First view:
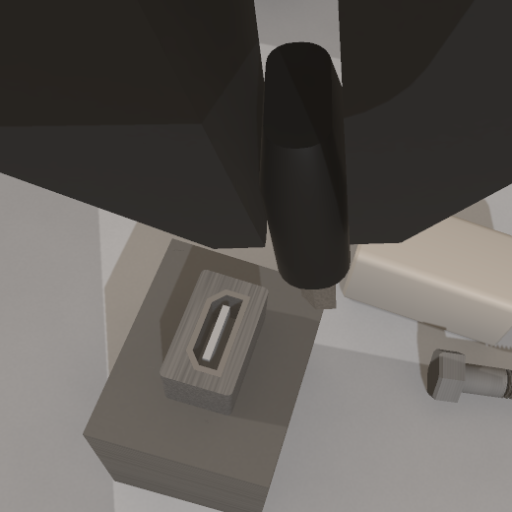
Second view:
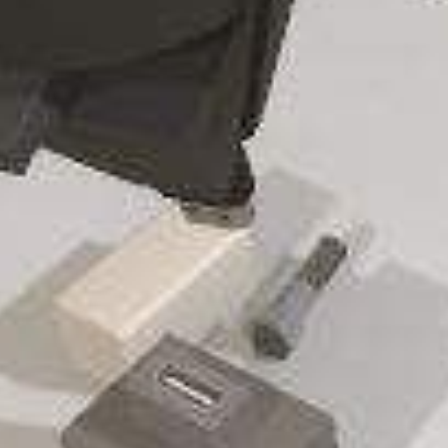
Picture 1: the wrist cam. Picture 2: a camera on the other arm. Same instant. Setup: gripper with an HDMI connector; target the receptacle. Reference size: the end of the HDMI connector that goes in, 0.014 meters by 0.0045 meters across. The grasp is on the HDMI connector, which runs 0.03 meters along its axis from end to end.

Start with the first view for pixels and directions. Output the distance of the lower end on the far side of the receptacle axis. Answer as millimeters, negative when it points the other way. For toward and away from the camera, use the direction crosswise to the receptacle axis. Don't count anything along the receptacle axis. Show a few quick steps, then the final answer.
The first view: lower end at (318, 265), receptacle at (216, 330)
The second view: lower end at (217, 218), receptacle at (188, 387)
Let g be the gap along the axis, d the offset away from the first view's camera, and s the offset to the right in the first view
s ≈ 14.6 mm
In the first view it looks 8.5 mm out along the axis: 0.42 g + 0.9 d - 0.13 s = 8.5
In the second view it looks 29.5 mm out along the axis: 0.69 g + 0.43 d + 0.58 s = 29.5
Solving: g = 32.8 mm, d = -3.8 mm
So: -3.8

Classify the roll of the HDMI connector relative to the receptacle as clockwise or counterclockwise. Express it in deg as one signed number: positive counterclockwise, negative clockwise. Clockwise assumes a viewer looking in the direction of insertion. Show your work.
Across its lower end, its midline runs from (302, 265) to (335, 264)
Matched to the receptacle, that would run from (302, 262) to (334, 268)
So it's rolled about 16° counterclockwise
So: 16

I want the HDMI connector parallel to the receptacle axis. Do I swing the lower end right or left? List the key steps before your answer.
Lower end at (318, 265)
30 mm back along its center line: (298, 94)
If it were straight, that would be at (358, 105)
The difference has a component of 60.5 px left
At about 10.48 px/mm, that's 60.5 / 10.48 = 5.8 mm
Its rear end leans asin(5.8 / 30) = 11° that way, so its lower end points right
So: left

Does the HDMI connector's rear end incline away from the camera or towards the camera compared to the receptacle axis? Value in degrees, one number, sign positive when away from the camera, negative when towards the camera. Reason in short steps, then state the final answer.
If it were straight, the HDMI connector would be seen about 32° from end-on
It's seen about 33° from end-on
Its rear end leans 33 - 32 = 1° away from the camera, so its lower end points towards the camera
So: 1
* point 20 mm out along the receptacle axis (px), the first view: (214, 274)
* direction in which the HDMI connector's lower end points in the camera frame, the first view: [0.00, 0.45, 0.89]
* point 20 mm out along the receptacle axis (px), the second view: (172, 314)
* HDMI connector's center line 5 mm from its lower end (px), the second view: (210, 200)
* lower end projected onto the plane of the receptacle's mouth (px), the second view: (238, 342)
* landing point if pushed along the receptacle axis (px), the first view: (295, 357)

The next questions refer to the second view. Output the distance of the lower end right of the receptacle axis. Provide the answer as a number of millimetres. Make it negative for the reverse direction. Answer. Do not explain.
11.6

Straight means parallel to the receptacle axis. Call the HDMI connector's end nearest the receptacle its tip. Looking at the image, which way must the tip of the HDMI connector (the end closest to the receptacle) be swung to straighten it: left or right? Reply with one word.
left

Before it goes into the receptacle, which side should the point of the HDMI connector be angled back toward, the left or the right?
It should be angled back toward the left.
